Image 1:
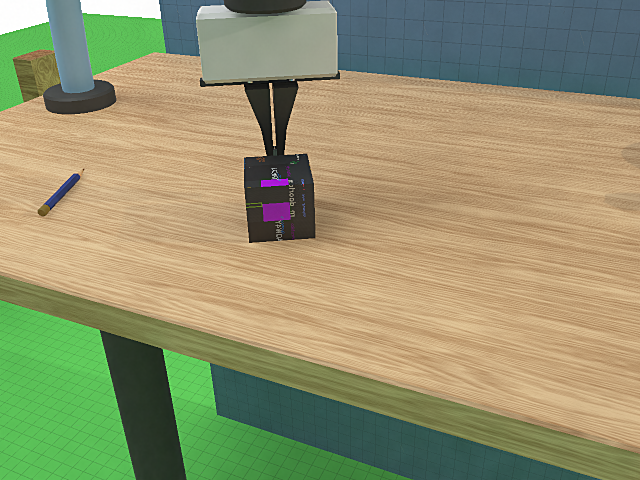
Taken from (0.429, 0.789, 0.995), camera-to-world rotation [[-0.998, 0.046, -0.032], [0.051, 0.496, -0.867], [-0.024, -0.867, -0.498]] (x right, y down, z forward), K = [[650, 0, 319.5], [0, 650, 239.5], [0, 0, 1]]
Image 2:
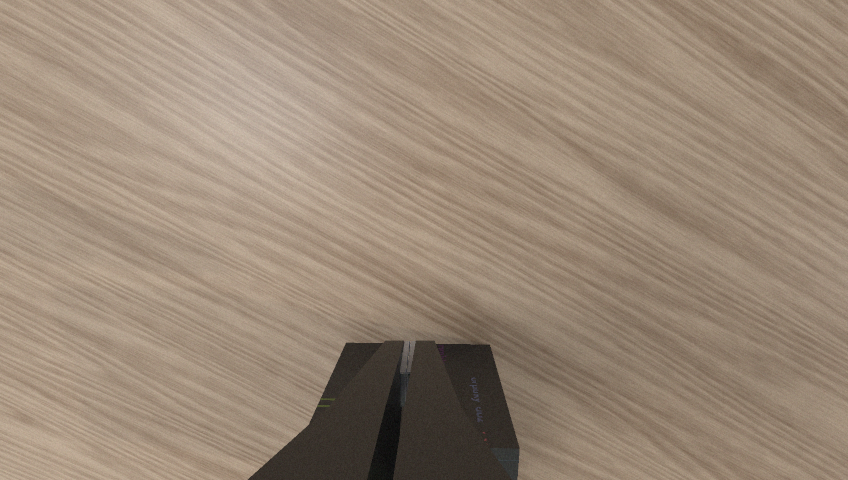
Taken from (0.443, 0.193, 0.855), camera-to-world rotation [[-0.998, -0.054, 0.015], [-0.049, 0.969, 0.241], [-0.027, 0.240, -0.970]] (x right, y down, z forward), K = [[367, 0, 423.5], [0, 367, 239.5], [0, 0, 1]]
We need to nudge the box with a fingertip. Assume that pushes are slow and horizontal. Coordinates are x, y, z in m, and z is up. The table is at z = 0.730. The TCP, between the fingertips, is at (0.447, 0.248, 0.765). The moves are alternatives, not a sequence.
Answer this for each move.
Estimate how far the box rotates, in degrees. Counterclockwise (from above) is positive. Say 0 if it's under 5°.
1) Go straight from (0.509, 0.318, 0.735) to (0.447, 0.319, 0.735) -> 25
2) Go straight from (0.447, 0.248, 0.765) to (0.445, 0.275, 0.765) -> 0
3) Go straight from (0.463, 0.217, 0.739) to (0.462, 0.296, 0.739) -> 18
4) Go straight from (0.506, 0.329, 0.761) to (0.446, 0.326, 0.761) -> 32
